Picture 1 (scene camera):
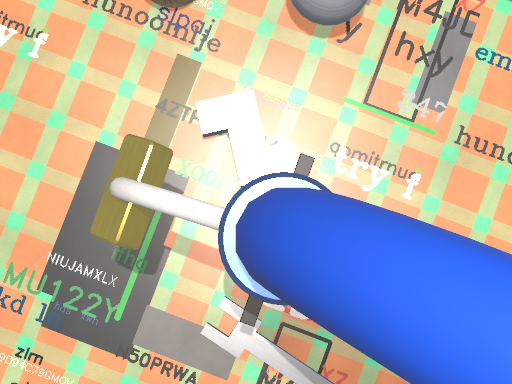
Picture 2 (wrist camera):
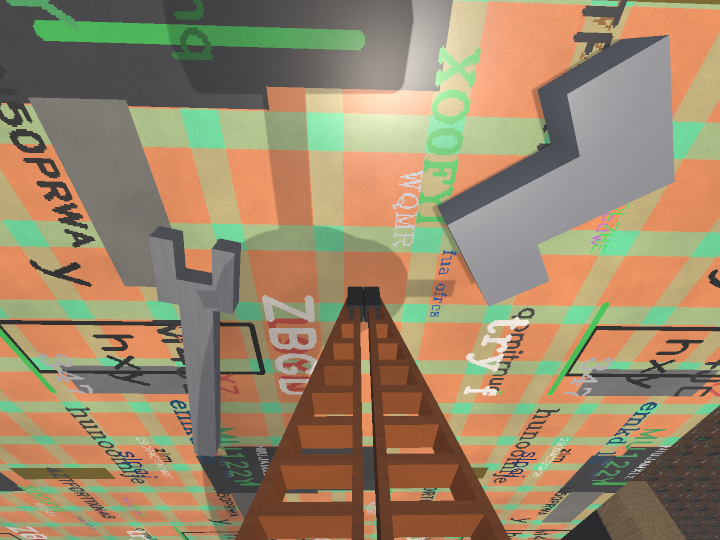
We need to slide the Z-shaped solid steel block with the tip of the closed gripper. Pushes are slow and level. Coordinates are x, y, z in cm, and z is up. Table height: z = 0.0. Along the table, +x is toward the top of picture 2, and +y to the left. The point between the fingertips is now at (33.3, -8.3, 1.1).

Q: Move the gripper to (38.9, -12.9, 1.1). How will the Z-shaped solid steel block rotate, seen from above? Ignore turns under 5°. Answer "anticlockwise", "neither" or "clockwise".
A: clockwise
